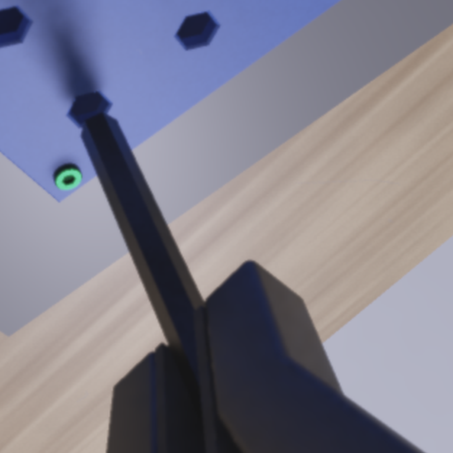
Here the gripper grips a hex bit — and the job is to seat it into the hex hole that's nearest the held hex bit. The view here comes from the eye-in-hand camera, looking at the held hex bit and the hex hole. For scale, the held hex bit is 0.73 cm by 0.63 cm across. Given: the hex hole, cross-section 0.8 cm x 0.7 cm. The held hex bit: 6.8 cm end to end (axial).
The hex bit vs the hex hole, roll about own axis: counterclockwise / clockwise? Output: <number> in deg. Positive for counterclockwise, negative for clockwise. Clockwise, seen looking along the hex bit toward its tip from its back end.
14

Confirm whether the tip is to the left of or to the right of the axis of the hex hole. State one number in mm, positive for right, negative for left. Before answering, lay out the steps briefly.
Tip at (97, 126), hex hole at (89, 109)
Gap along the axis ≈ 4.6 mm
Pushed straight in, it lands at (90, 110)
Its miss has a component of 0.9 px right
Scale that way ≈ 5.45 px/mm
Offset = 0.9 / 5.45 = 0.2 mm
Answer: 0.2
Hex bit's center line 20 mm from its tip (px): (133, 204)
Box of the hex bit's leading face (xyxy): [82, 113, 113, 138]
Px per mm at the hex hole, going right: 5.5
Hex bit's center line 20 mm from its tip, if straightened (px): (133, 204)
